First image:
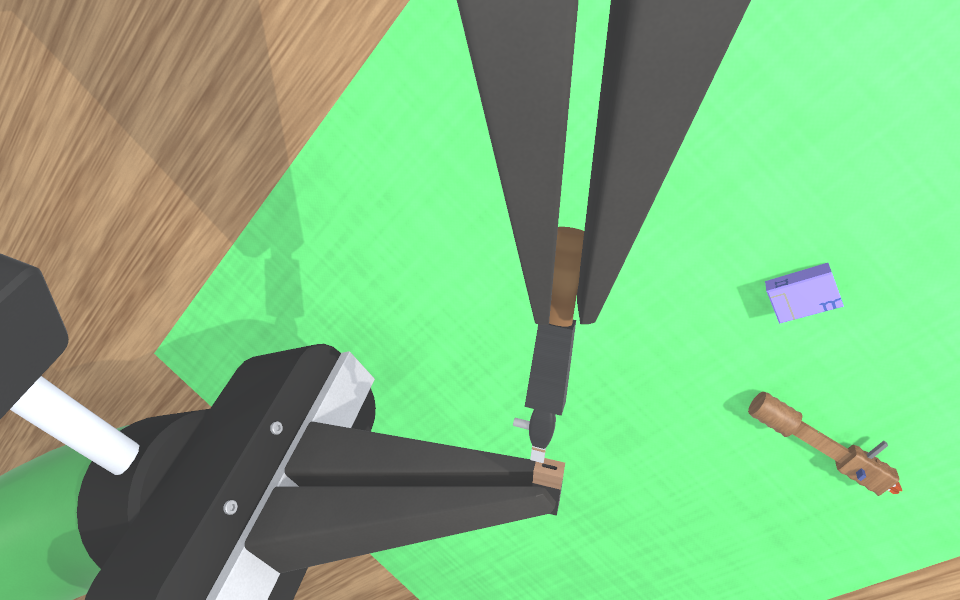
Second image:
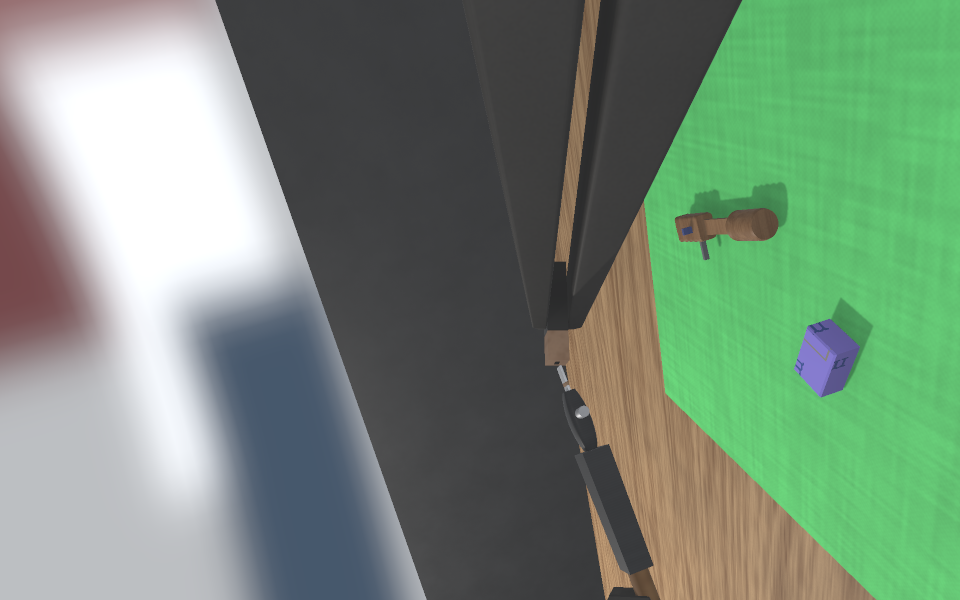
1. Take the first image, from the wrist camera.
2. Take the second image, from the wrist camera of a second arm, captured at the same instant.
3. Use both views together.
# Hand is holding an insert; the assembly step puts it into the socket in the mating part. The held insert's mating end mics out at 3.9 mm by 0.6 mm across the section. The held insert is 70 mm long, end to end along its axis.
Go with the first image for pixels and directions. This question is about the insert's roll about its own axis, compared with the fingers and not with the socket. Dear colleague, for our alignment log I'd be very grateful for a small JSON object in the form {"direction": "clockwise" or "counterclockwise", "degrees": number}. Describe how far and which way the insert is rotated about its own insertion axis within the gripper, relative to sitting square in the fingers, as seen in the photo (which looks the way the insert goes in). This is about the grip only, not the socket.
{"direction": "clockwise", "degrees": 17.1}
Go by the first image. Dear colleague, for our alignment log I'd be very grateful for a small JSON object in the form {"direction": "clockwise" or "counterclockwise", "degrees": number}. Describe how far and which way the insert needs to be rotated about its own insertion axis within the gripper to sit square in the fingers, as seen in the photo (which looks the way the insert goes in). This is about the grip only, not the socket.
{"direction": "counterclockwise", "degrees": 17.1}
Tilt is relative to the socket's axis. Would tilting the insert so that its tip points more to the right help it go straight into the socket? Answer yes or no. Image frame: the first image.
yes
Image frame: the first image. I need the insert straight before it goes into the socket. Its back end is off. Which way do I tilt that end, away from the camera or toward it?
Toward the camera.
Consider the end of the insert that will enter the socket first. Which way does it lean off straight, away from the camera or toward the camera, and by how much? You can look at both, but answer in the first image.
Toward the camera, 19.2°
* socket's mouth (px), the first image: [549, 466]
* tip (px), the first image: [537, 461]
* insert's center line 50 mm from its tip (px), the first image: [559, 305]
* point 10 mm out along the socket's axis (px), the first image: [551, 448]
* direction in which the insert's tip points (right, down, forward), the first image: [-0.07, 0.88, 0.46]
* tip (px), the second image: [559, 366]
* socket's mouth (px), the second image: [557, 362]
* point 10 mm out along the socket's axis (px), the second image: [558, 405]
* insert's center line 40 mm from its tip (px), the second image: [626, 541]
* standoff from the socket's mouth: 2 mm
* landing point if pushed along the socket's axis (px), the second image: [558, 360]
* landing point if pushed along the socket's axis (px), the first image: [536, 463]
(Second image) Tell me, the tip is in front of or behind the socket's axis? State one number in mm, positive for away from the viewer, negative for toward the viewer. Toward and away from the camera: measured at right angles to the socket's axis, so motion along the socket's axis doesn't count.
-4
